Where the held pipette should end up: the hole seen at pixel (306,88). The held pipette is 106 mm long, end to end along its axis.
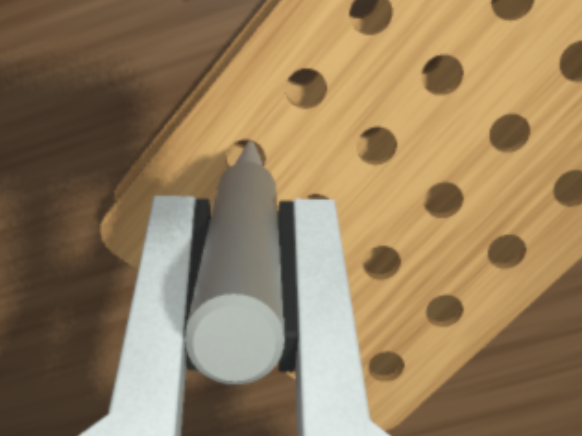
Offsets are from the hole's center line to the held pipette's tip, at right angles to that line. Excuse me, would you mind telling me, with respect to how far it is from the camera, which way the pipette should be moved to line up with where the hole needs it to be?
Nearer the camera
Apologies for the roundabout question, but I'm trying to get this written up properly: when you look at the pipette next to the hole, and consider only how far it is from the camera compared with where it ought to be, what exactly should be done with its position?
Move it closer to the camera
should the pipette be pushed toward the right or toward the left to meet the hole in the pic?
toward the right
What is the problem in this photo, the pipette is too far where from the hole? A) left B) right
A
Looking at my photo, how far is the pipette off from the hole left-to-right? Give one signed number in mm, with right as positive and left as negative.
-14.9 mm
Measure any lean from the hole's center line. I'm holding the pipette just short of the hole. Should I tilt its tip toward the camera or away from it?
Toward the camera.
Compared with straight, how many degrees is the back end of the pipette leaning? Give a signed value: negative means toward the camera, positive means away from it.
-7°
